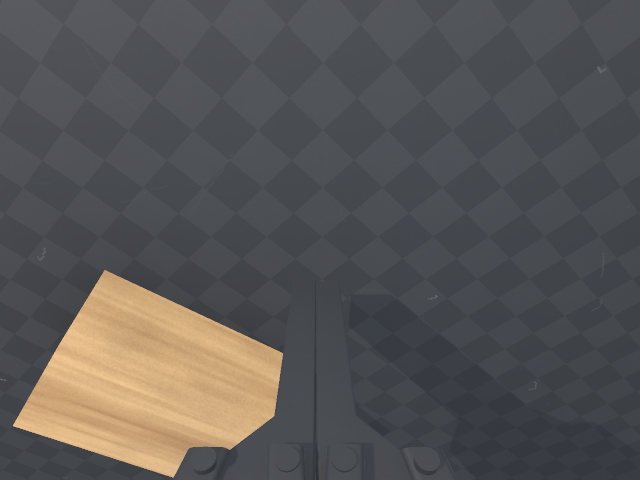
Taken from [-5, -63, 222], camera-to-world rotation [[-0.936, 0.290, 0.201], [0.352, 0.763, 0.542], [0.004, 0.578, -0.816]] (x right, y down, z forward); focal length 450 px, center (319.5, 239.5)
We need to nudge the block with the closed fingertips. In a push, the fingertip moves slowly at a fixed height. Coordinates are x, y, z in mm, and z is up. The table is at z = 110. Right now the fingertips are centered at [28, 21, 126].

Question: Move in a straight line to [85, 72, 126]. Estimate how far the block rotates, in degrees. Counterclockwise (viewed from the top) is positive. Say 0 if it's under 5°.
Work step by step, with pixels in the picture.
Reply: The push goes from [316, 300] to [221, 434].
In the picture, it goes mostly down.
The center of mass is at [171, 390].
The push's line passes right of the center of mass.
Pushing down, right of the center of mass, turns it clockwise.
Answer: -48
